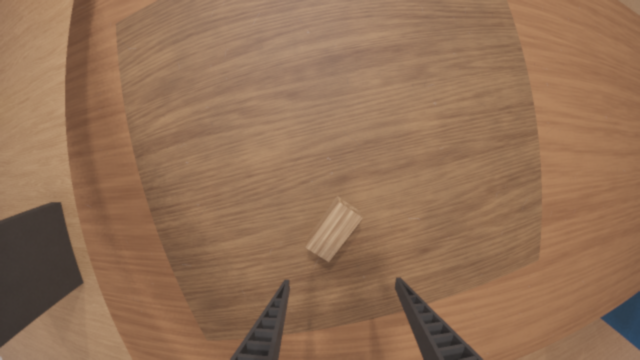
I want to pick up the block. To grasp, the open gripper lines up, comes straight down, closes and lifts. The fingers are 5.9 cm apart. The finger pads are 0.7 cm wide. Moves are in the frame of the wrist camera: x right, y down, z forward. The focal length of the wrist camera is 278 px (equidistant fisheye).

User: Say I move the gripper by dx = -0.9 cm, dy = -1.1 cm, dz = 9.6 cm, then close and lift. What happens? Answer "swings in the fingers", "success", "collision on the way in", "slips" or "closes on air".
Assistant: success

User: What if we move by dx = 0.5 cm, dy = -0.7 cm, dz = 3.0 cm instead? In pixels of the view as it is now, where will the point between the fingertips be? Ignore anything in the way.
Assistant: (347, 258)

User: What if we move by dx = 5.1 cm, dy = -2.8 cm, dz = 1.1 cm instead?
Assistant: (426, 229)

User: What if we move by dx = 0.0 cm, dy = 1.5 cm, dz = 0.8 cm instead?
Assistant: (341, 303)

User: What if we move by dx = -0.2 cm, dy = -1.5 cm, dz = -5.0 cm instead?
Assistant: (348, 297)

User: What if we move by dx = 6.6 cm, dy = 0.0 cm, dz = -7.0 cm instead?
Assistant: (525, 330)

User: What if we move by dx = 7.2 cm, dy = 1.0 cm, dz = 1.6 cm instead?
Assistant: (448, 283)

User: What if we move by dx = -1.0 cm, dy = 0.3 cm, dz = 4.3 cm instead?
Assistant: (323, 266)

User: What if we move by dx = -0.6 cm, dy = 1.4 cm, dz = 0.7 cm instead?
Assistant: (331, 302)
